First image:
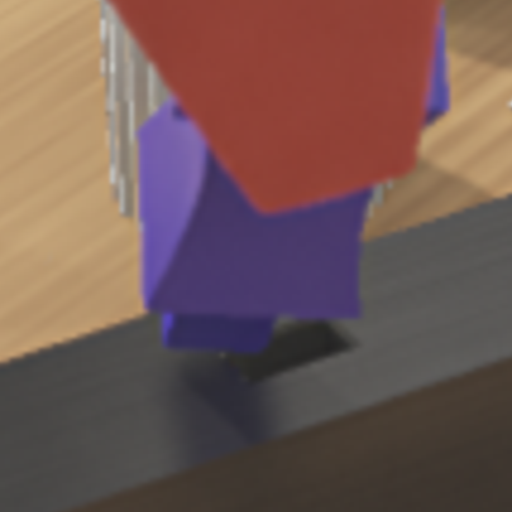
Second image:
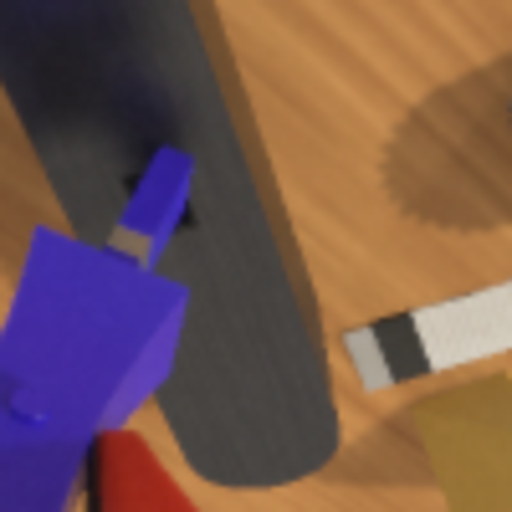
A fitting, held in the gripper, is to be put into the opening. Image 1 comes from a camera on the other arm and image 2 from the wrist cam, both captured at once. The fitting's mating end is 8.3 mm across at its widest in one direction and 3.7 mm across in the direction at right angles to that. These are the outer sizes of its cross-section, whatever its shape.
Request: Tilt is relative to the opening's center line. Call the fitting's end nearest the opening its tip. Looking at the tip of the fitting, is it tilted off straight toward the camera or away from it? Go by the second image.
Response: Toward
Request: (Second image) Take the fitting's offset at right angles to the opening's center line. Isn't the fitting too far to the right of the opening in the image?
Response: Yes
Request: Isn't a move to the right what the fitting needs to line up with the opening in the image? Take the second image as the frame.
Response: No
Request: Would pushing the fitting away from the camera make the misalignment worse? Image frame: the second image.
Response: No
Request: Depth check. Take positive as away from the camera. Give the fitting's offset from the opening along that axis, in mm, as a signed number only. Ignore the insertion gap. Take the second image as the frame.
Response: -6
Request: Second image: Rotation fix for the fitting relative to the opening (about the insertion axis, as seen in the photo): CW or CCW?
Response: CCW
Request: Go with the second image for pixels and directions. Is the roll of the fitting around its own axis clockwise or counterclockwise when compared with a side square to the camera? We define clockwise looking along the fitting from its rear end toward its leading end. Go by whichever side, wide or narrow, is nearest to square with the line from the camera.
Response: Counterclockwise
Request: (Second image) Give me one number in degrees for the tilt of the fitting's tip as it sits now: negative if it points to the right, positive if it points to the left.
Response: -28°
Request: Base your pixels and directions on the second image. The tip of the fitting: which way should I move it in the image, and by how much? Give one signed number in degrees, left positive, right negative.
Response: 28°
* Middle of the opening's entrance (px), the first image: (289, 346)
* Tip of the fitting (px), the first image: (211, 333)
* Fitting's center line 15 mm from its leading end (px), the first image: (242, 241)
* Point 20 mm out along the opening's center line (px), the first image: (284, 135)
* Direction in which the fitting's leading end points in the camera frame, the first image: [-0.05, 0.42, 0.90]
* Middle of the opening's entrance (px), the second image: (161, 203)
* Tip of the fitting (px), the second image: (175, 172)
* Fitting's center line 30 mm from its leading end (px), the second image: (49, 402)
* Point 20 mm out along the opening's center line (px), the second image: (176, 350)
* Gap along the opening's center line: 1 mm
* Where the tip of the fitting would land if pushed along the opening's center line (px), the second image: (174, 162)
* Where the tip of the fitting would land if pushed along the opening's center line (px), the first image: (212, 347)
